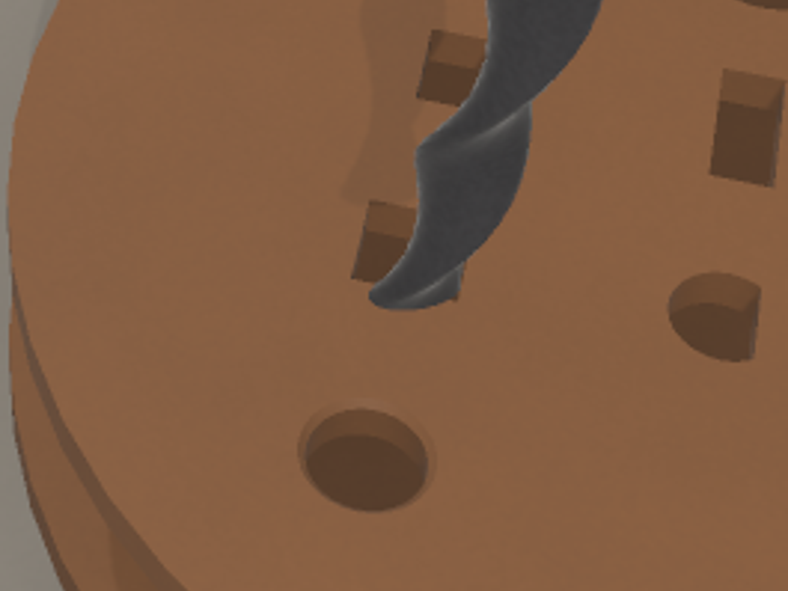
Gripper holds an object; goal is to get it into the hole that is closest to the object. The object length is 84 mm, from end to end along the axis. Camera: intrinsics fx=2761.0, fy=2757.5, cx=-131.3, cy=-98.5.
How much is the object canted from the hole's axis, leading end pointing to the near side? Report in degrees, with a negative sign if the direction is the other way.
-1
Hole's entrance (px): [367, 454]
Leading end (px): [415, 289]
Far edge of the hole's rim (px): [374, 405]
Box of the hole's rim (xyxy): [305, 404, 428, 506]
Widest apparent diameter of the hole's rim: 124 px
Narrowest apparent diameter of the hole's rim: 100 px
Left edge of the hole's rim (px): [306, 443]
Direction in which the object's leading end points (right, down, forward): [-0.10, 0.68, 0.73]
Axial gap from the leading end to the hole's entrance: 22 mm
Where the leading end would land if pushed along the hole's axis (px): [389, 455]
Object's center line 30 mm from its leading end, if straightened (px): [456, 20]
